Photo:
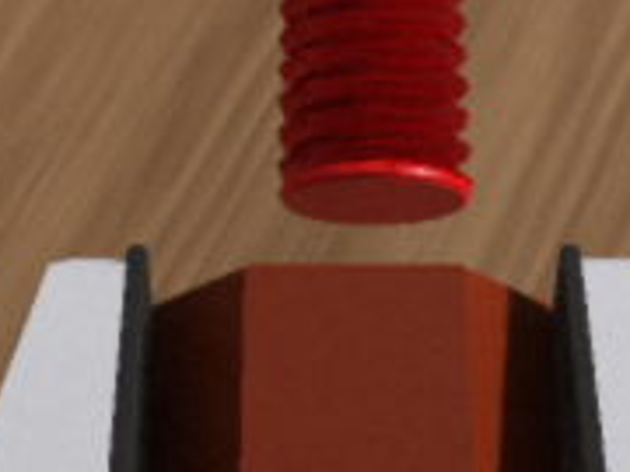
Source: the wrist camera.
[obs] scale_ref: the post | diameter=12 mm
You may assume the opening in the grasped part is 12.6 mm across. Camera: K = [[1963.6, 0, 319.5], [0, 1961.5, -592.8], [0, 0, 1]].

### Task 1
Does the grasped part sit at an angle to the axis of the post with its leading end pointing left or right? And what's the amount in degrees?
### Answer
0°

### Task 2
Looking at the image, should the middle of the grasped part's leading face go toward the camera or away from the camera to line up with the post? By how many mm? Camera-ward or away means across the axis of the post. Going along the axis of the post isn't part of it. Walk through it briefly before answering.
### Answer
Leading end at [352, 304], post at [375, 203]
Gap along the axis ≈ 7.1 mm
Pushed straight on, it lands at [350, 169]
Its miss has a component of 33.8 px toward the camera
Scale that way ≈ 4.53 px/mm
Offset = 33.8 / 4.53 = 7.5 mm
Final answer: Away, 7.5 mm
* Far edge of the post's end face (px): [375, 226]
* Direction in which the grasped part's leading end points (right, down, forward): [0.00, -0.81, 0.59]
